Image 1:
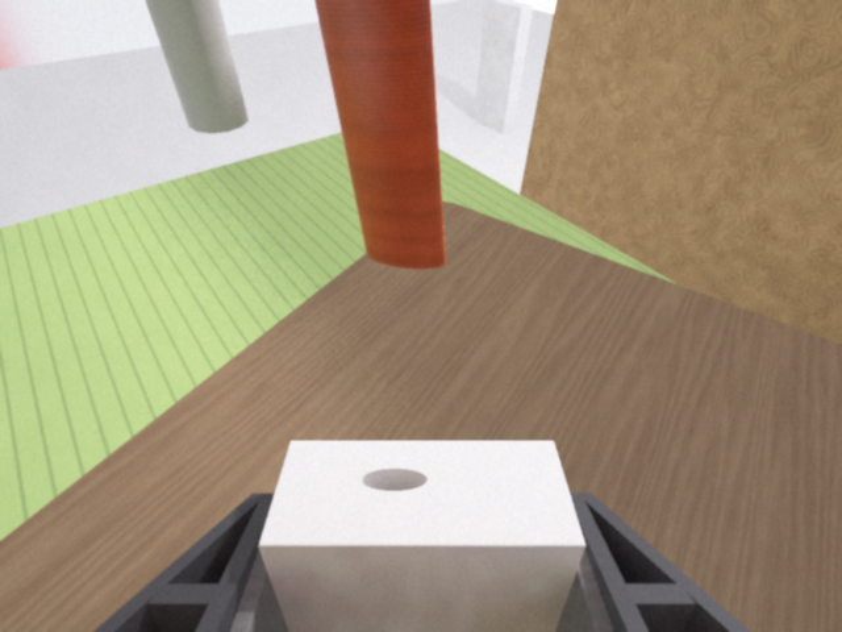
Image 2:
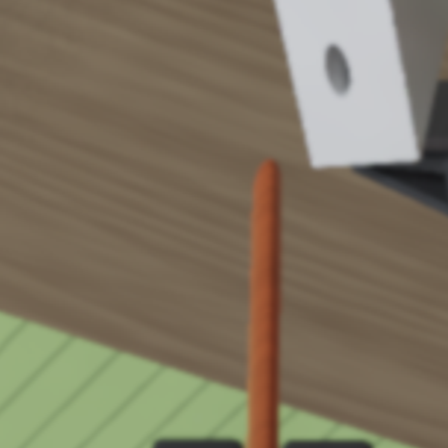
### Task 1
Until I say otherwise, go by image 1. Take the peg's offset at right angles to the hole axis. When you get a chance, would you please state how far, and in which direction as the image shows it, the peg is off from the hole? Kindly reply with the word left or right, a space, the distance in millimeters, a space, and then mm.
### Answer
right 2 mm

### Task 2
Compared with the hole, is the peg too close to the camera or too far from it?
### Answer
Too far

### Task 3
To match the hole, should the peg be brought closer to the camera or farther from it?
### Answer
Closer

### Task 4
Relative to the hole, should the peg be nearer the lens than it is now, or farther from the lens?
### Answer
Nearer

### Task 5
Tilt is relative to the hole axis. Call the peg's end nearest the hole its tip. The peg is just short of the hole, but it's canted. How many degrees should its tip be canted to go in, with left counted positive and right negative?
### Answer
+5°

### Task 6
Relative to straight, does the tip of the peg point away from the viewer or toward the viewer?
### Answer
away

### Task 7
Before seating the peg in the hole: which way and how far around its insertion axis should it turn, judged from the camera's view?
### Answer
counterclockwise 19°

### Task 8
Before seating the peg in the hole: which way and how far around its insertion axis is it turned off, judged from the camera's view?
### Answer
clockwise 19°

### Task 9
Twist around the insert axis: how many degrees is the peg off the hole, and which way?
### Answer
19°, clockwise
